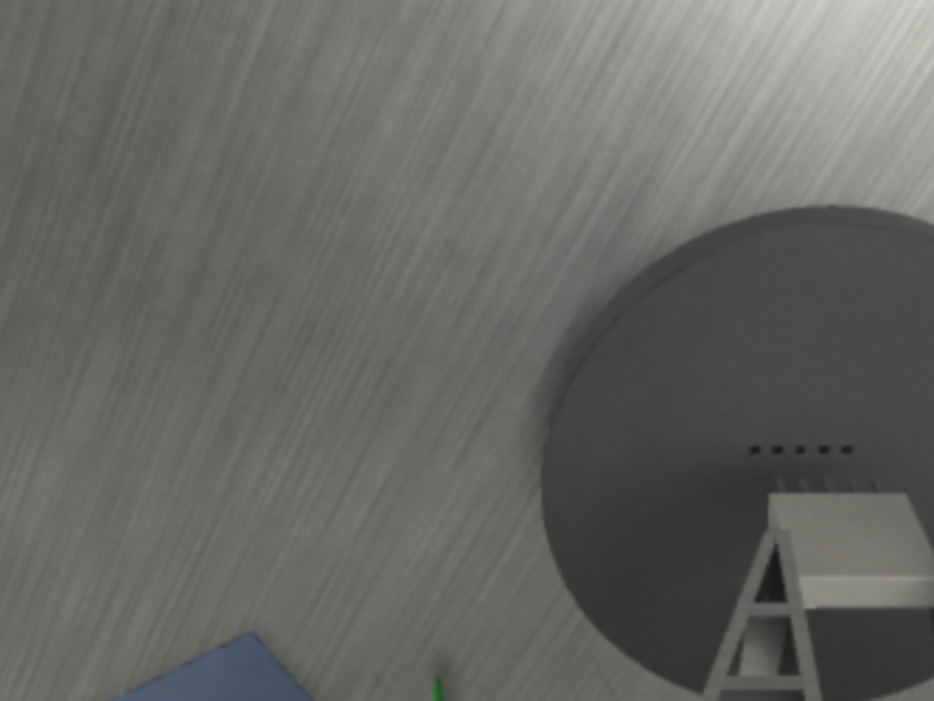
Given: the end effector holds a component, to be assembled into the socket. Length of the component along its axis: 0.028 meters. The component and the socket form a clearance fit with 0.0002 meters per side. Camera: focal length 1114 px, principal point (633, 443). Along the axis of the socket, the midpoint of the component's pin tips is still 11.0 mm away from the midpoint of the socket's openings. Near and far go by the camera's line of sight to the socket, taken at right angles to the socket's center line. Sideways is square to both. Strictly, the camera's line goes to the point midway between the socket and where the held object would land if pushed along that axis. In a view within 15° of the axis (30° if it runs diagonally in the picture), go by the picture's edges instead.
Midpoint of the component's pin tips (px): (826, 481)
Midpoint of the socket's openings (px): (800, 451)
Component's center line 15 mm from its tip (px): (846, 536)
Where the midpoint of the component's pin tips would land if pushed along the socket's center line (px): (813, 446)
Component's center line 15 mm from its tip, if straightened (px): (846, 536)
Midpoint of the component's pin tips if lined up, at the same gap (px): (812, 486)
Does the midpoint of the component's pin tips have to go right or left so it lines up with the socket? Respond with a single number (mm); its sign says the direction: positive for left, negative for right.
2.1
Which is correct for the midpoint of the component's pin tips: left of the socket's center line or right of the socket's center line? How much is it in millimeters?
2.1 mm right
